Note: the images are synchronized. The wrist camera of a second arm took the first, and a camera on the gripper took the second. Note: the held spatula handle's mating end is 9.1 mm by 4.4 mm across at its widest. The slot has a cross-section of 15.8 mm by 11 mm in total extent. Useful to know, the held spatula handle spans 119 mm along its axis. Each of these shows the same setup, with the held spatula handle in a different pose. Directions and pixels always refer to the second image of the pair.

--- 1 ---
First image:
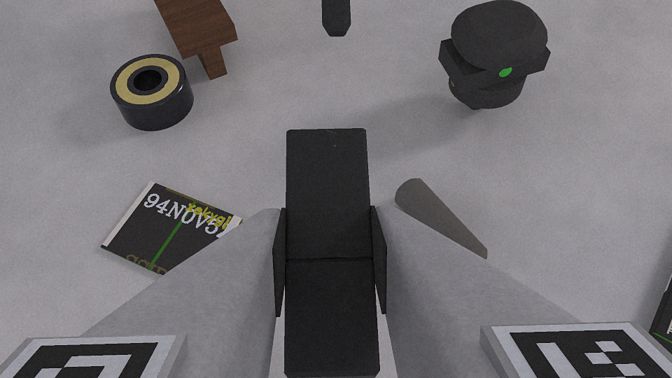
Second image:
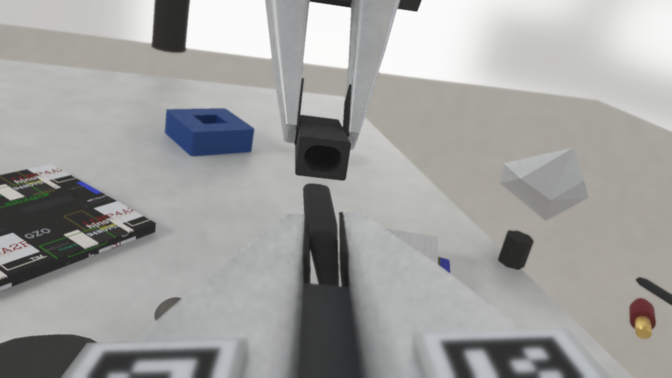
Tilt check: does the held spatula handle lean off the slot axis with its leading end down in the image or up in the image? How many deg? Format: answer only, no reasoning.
0°
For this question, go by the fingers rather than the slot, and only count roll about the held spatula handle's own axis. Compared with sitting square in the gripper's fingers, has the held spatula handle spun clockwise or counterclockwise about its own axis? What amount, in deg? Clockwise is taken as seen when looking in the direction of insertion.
clockwise, 9°
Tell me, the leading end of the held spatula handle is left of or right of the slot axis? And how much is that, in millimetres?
left, 4.3 mm
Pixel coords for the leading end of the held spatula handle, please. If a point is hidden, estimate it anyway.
(315, 187)
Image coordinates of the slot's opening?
(322, 158)
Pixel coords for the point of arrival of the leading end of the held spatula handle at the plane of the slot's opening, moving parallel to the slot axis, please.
(312, 161)
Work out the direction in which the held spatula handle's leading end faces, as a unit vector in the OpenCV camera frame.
[-0.07, -0.27, 0.96]

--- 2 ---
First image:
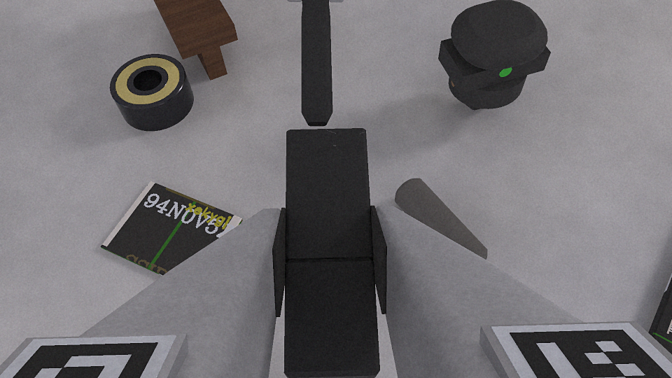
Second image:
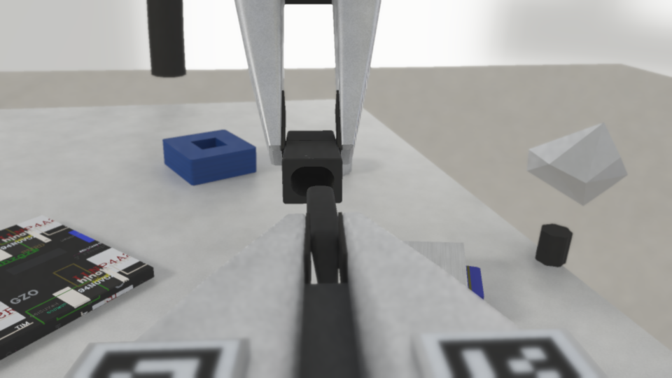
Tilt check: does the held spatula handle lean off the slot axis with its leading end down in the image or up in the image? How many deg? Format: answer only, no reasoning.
0°
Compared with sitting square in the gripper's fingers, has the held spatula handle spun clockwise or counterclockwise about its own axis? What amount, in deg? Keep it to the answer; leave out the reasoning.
clockwise, 1°
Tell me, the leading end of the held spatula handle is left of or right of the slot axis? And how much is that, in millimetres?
right, 2.5 mm
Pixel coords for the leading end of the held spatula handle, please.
(319, 189)
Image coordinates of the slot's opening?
(312, 181)
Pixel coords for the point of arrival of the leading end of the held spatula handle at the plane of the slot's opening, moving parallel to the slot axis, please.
(319, 184)
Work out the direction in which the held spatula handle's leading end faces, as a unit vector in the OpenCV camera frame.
[-0.05, -0.26, 0.97]

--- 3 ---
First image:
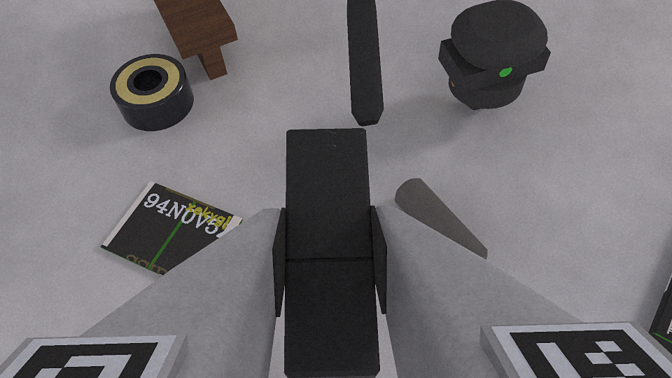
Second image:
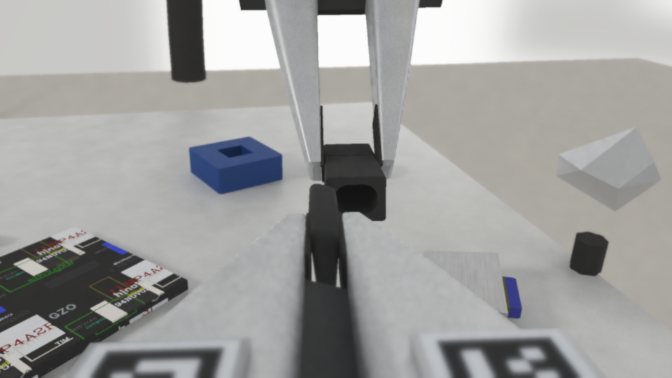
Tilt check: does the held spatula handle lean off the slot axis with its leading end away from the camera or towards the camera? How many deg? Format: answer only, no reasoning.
0°
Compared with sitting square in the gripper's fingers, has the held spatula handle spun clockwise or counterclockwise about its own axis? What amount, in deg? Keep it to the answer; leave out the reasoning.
clockwise, 16°
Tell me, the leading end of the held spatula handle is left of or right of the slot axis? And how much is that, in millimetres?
left, 10.9 mm
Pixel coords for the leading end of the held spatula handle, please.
(322, 188)
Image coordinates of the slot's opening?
(355, 199)
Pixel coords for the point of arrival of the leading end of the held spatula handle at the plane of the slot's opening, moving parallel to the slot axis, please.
(322, 186)
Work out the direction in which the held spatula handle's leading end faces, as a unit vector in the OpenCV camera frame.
[-0.03, -0.26, 0.96]

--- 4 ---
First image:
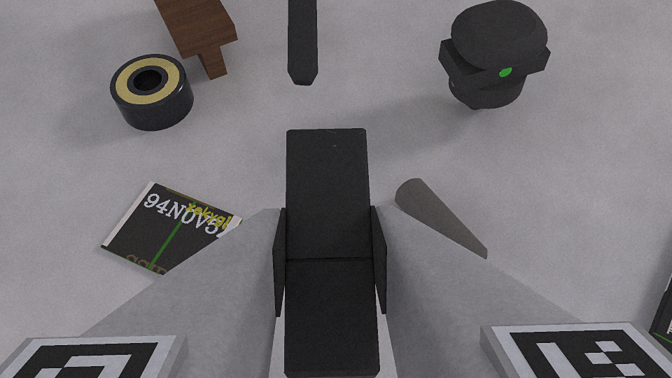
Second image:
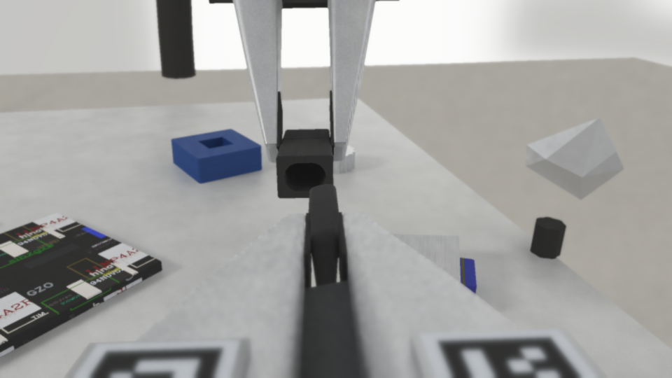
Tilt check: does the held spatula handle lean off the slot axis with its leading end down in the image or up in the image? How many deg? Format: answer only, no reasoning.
0°
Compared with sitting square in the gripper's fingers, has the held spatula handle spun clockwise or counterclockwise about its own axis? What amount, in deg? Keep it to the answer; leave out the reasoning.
counterclockwise, 10°
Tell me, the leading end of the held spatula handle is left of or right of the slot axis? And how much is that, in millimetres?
right, 6.5 mm
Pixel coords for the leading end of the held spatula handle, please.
(322, 188)
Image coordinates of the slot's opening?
(305, 177)
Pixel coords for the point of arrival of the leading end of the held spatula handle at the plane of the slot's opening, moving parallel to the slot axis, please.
(322, 174)
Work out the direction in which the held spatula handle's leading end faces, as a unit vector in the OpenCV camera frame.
[-0.03, -0.26, 0.96]
